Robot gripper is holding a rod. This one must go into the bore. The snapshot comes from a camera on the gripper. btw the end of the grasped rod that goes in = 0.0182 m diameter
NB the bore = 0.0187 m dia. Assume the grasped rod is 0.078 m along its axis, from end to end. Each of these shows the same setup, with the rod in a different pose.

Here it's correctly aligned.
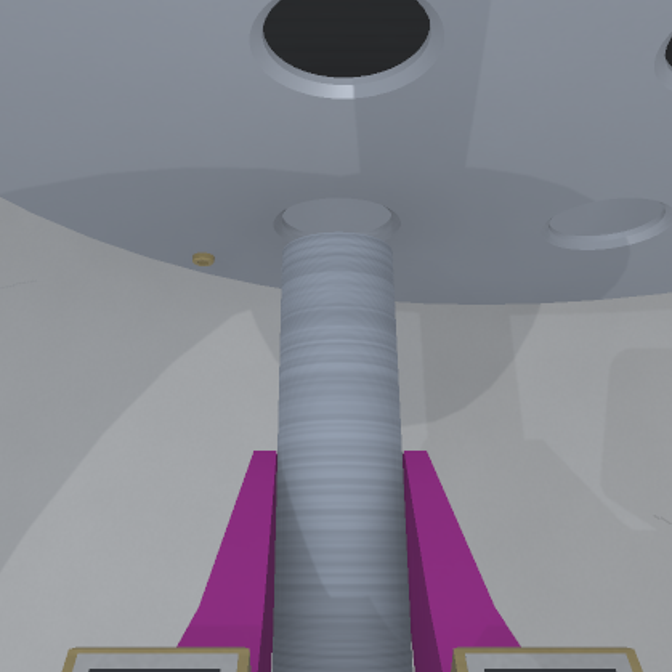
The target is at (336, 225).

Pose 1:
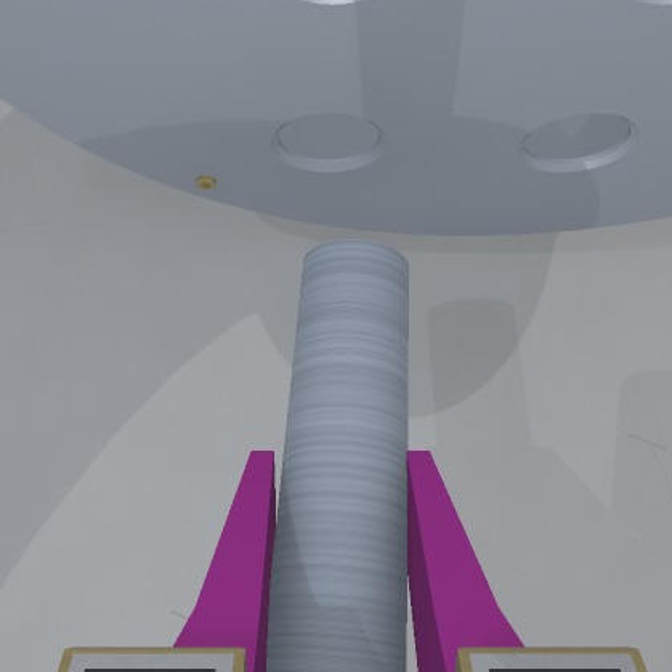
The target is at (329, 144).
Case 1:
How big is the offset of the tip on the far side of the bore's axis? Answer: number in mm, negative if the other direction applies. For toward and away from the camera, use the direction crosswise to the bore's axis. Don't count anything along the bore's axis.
2.7

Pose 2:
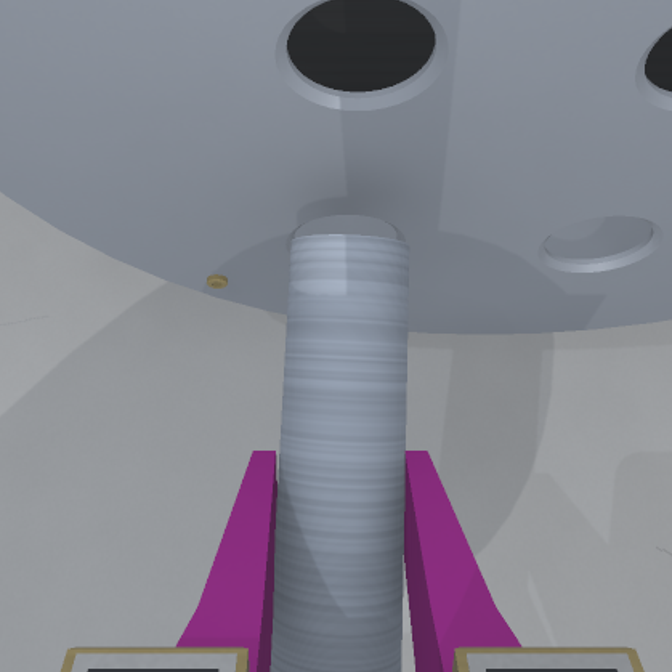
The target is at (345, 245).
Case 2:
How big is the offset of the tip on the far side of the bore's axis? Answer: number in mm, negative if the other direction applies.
-16.4
